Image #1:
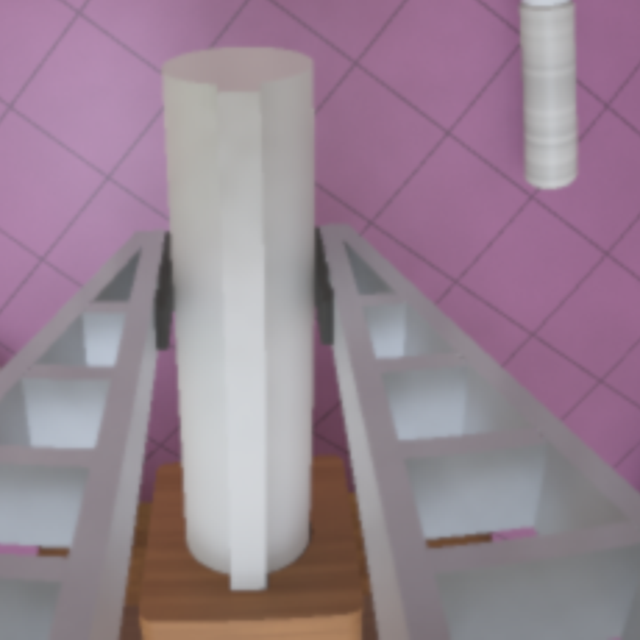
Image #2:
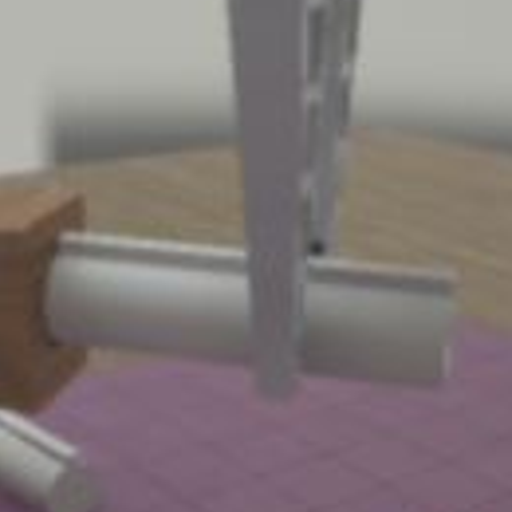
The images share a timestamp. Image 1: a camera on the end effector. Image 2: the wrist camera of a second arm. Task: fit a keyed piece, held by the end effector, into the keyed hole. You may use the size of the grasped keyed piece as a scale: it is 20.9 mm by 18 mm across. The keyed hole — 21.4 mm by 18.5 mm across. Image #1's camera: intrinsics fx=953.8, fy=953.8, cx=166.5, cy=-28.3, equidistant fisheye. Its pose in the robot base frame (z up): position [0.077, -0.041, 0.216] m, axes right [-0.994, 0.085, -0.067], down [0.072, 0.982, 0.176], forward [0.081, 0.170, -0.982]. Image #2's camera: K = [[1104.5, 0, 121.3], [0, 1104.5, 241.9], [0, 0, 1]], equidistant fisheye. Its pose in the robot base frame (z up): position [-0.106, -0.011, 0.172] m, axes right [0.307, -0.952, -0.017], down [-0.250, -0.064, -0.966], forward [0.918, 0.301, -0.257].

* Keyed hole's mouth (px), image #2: (59, 300)
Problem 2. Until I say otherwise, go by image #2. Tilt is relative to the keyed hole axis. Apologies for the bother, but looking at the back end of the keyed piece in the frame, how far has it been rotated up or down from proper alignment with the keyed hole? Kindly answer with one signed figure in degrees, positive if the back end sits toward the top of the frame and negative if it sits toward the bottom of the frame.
-2°
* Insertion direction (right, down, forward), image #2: [-0.95, -0.06, 0.30]
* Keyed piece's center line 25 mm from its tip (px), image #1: (246, 402)
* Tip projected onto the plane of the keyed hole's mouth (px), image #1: (247, 537)
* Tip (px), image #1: (247, 534)
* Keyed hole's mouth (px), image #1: (250, 533)
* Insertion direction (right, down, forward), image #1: [0.08, 0.98, 0.17]
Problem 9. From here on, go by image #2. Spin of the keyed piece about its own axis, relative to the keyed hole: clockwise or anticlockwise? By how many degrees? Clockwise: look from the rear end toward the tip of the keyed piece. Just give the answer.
0°
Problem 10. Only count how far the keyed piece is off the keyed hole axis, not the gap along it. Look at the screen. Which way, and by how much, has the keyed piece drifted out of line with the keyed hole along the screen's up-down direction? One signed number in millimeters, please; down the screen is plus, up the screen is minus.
-1.0 mm
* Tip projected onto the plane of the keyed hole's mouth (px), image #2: (60, 295)
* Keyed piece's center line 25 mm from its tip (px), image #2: (188, 310)
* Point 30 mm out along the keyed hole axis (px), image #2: (213, 313)
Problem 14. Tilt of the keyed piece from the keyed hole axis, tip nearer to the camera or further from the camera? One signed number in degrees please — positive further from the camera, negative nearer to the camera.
1
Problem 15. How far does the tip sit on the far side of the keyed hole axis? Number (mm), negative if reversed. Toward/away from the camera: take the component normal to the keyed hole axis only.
0.0
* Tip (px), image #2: (62, 295)
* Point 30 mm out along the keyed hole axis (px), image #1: (240, 375)
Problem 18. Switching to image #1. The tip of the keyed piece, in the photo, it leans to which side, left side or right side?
left
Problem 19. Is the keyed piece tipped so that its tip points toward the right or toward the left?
Its tip points toward the left.
